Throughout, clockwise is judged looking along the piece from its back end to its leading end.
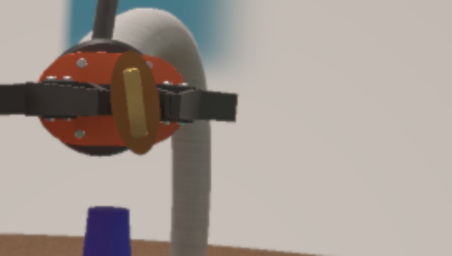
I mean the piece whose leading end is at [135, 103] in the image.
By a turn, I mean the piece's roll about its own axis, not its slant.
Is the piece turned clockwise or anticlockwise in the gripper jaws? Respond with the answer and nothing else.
clockwise
